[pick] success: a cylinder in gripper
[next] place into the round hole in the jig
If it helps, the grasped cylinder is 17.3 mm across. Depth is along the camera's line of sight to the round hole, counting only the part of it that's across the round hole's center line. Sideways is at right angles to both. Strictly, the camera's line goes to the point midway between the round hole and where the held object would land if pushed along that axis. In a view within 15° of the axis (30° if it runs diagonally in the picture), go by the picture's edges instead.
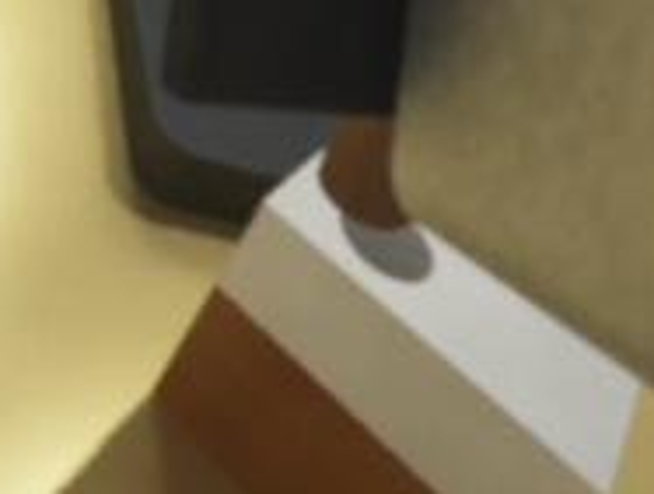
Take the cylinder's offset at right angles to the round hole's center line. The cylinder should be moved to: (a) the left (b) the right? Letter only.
b
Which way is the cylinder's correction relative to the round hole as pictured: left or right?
Right
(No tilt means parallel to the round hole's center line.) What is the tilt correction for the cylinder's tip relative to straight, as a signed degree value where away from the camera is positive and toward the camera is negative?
-5.1°
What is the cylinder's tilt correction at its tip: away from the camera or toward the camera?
The tip needs 5.1° toward the camera.
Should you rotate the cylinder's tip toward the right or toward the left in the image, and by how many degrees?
Toward the left, 6.0°
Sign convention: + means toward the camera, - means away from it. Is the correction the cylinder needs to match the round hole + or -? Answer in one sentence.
The correction is -.
